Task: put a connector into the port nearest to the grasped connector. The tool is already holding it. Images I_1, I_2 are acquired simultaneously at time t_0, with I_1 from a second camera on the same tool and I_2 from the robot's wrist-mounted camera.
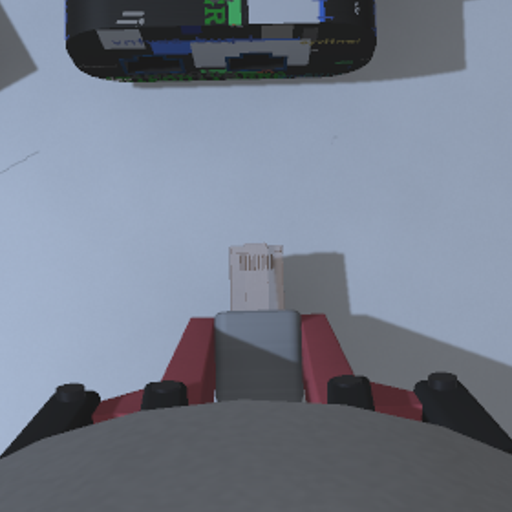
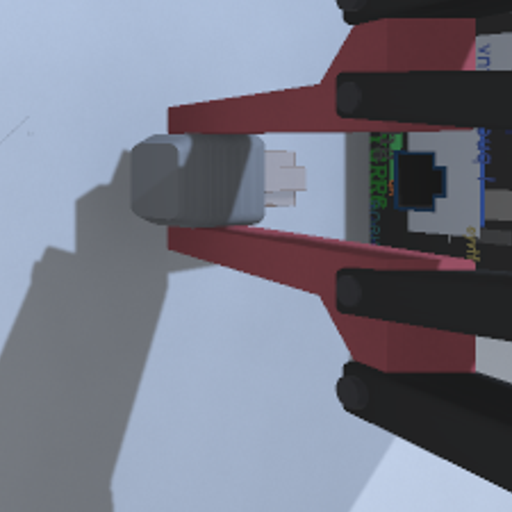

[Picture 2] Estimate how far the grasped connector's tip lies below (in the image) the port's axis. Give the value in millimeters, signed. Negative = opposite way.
-1.3
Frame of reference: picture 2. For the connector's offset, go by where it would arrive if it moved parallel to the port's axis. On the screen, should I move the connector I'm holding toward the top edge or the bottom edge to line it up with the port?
bottom
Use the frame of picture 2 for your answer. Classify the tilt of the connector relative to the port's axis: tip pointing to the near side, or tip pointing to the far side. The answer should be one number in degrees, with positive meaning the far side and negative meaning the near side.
5.9
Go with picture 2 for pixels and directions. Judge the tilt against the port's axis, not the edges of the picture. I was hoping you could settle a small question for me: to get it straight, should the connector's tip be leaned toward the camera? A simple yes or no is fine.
Yes
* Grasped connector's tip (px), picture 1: [256, 249]
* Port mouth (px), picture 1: [256, 63]
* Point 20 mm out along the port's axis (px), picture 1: [259, 151]
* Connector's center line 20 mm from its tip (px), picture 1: [258, 338]
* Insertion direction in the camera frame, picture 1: [-0.03, -1.00, 0.06]
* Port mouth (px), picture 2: [414, 180]
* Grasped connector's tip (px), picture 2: [280, 177]
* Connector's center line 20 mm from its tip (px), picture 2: [218, 179]
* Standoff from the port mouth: 41.9 mm
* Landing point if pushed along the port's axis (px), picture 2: [413, 175]
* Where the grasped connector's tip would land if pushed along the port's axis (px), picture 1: [250, 64]
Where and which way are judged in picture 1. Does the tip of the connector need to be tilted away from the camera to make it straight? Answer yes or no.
no
